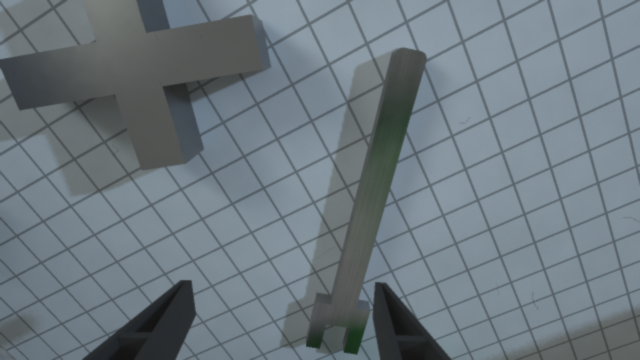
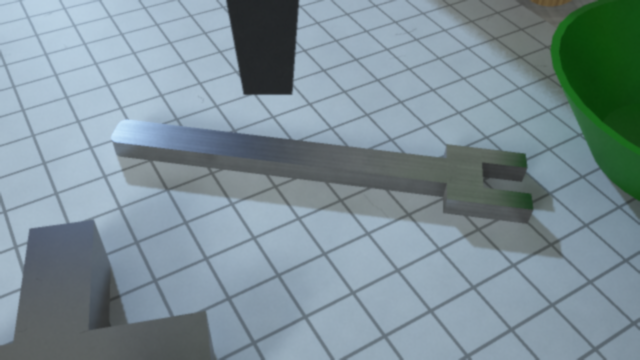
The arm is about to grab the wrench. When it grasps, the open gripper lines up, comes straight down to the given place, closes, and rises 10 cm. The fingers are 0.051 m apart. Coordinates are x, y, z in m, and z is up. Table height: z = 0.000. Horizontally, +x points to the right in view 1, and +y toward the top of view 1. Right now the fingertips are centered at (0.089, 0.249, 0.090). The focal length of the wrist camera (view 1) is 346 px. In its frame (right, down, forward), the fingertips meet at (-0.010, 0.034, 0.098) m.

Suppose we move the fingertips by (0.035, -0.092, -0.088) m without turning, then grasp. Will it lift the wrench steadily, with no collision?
No

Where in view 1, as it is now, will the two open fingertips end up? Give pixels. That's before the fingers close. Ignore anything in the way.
(320, 327) and (403, 328)

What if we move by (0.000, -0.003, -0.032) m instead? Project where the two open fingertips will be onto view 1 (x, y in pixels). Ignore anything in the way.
(224, 248) and (361, 250)
